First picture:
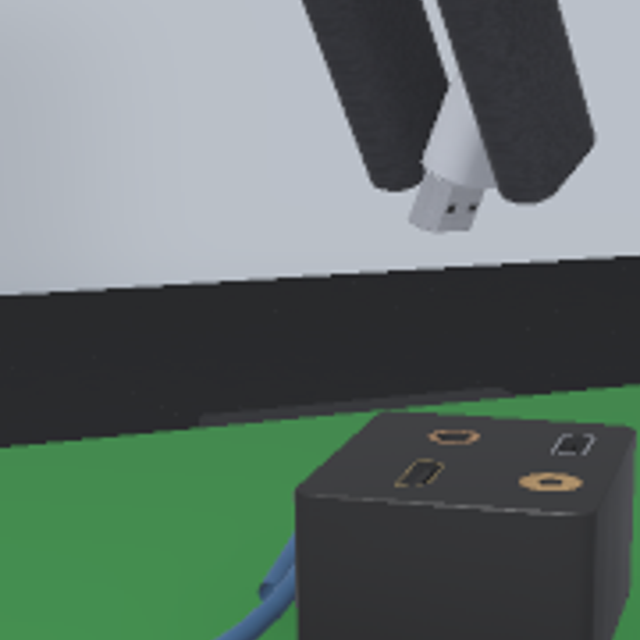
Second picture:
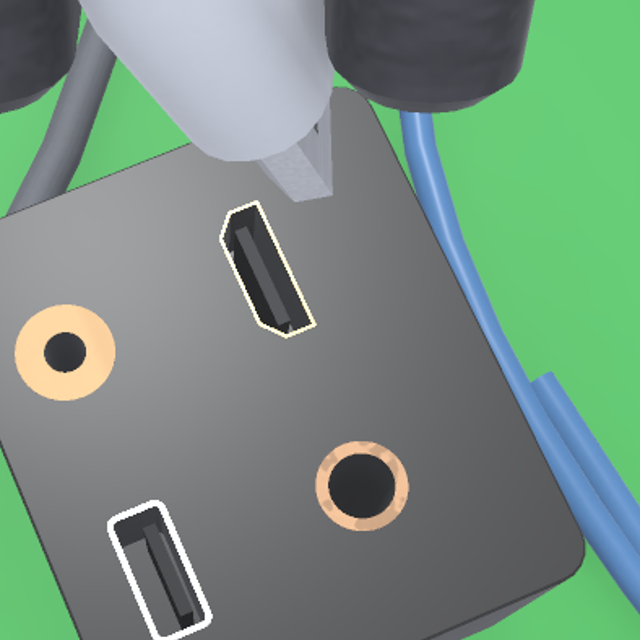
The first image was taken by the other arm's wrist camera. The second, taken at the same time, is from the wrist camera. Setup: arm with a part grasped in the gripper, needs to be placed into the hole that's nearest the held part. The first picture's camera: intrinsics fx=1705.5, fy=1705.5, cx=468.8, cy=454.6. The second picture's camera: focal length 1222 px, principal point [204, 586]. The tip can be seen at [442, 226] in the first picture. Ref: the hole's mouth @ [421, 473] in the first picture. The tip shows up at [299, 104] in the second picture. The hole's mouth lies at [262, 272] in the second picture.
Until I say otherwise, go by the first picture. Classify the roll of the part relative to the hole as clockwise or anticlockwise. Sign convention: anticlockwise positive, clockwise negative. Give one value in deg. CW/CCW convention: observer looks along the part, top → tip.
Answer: -23
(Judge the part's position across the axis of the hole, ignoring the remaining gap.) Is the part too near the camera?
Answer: No
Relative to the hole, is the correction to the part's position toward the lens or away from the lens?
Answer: Toward the lens
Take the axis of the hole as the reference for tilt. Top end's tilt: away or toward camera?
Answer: toward
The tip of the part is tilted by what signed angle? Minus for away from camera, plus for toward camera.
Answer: -10°
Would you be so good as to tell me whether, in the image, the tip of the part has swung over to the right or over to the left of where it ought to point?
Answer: It has swung 20° over to the left.
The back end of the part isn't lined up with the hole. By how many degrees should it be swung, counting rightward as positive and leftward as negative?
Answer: -20°
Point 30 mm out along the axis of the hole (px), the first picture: [422, 296]
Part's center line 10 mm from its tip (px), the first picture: [463, 170]
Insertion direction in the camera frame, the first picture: [-0.01, 0.96, 0.27]
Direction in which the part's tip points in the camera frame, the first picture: [-0.35, 0.85, 0.39]
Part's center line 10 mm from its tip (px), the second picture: [251, 29]
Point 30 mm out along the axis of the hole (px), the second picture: [280, 108]
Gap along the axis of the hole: 40.7 mm
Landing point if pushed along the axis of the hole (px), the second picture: [269, 329]
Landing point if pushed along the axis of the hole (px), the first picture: [440, 464]
